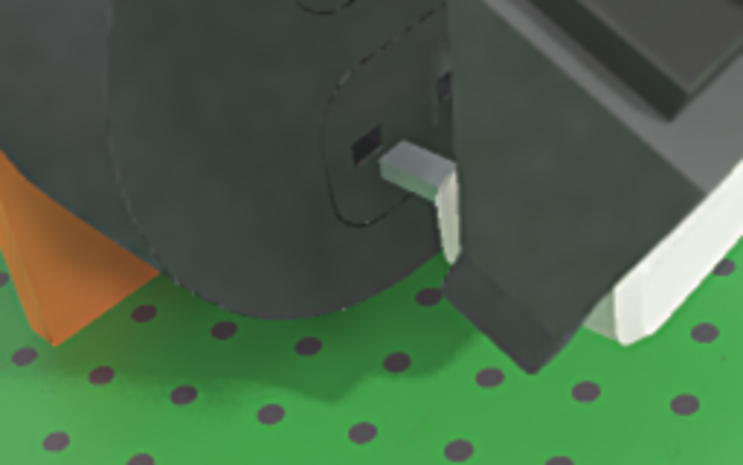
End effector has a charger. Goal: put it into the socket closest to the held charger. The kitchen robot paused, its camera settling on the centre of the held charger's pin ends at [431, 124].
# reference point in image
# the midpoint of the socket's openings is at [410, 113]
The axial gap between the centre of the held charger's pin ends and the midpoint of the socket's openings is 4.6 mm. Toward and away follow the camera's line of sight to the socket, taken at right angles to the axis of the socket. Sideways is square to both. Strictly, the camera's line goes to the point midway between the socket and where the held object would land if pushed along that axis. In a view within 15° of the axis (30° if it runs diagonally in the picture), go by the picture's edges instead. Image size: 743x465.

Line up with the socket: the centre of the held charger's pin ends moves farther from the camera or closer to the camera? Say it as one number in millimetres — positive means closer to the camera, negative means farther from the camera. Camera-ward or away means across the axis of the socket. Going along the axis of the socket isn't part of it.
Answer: 0.9
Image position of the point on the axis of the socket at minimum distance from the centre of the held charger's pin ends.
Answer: [429, 122]
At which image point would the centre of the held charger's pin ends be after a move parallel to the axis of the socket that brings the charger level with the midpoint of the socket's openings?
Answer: [412, 116]
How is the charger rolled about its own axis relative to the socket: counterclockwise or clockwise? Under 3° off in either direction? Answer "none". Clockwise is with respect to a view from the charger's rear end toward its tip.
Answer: none
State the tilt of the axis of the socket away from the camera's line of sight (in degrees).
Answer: 54°
